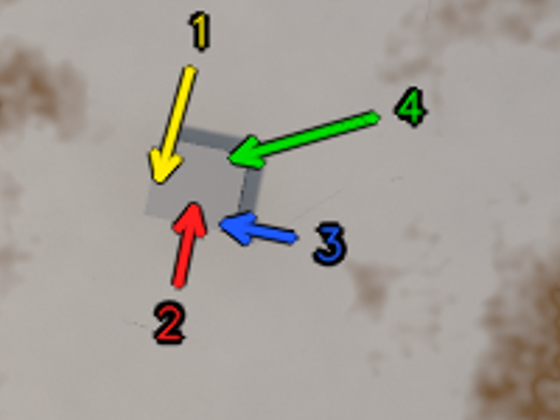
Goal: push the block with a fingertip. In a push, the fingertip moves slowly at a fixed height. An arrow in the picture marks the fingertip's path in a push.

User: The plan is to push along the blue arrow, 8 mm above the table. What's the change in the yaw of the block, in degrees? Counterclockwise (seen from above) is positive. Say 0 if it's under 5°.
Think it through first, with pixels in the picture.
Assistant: The push goes from (291, 237) to (226, 224).
In the picture, it goes mostly left.
The center of mass is at (199, 184).
The push's line passes below the center of mass.
Pushing left, below the center of mass, turns it clockwise.
Answer: -24
